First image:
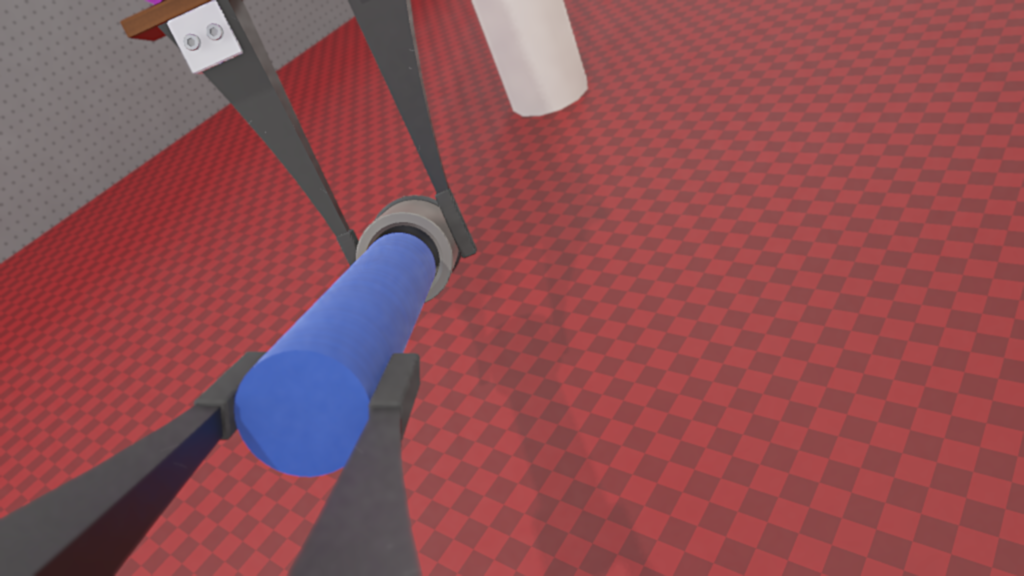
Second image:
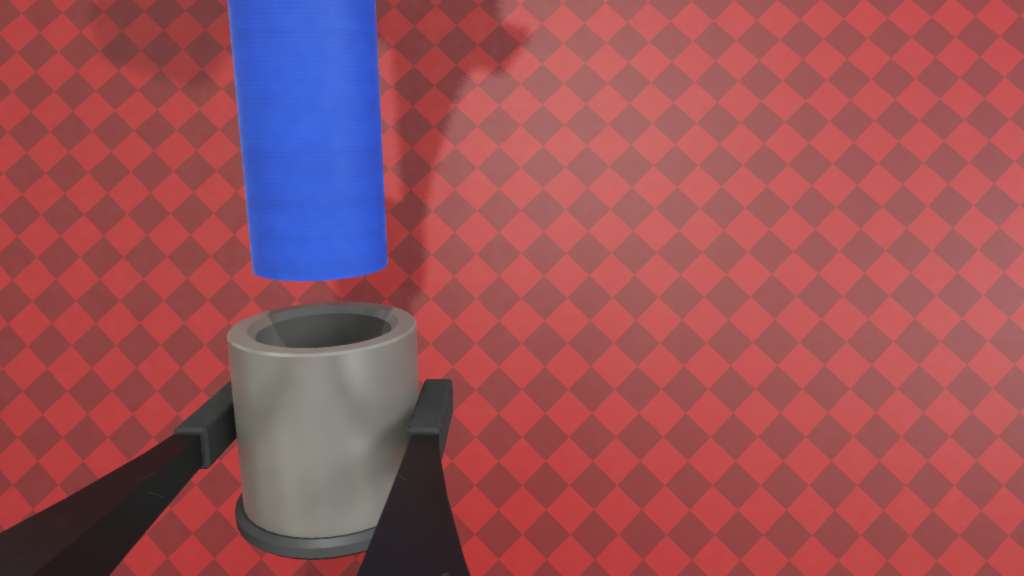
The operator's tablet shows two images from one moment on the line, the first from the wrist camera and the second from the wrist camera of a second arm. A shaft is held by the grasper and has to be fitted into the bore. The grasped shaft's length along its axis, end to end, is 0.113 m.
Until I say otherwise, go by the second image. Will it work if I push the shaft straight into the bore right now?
Yes. It's lined up and straight, so push it straight in.
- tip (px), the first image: (399, 268)
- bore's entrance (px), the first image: (404, 260)
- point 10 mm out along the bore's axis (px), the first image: (400, 267)
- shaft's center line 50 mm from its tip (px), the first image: (371, 311)
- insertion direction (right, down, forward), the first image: [-0.01, -0.24, 0.97]
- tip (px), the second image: (321, 266)
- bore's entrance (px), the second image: (324, 324)
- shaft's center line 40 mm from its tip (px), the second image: (304, 20)
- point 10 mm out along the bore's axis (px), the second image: (320, 268)
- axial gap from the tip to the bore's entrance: 10 mm
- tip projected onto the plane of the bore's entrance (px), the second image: (325, 324)
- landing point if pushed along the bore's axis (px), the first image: (404, 261)
